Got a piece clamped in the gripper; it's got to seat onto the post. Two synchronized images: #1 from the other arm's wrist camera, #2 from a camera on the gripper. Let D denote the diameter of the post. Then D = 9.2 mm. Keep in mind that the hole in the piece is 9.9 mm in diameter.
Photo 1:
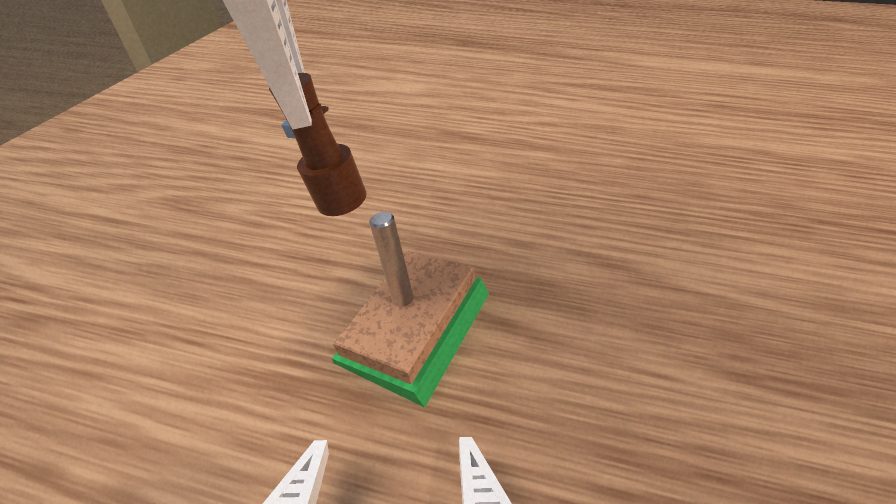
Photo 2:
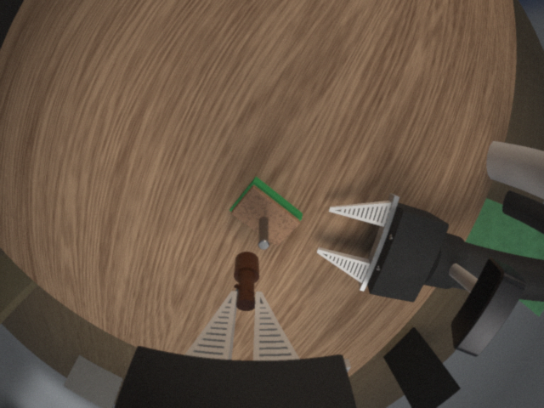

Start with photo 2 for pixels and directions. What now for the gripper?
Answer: Tilt the piece's tail end 2.7° left and 4.1° to the near side, pivoting on its leading end. Shift the piece 12.6 mm right and 14.0 mm to the near side. Then guide it straight on.
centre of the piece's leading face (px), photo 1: (342, 200)
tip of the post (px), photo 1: (381, 218)
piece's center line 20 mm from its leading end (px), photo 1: (322, 154)
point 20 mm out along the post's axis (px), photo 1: (368, 169)
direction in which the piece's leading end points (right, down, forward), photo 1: [0.18, 0.70, 0.69]
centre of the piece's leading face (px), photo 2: (247, 260)
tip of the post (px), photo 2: (263, 245)
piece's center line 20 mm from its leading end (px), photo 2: (246, 278)
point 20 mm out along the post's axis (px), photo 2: (263, 260)
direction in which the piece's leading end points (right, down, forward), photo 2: [-0.07, -0.45, 0.89]
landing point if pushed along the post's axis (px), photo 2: (247, 258)
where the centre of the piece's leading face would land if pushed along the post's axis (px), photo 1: (343, 205)
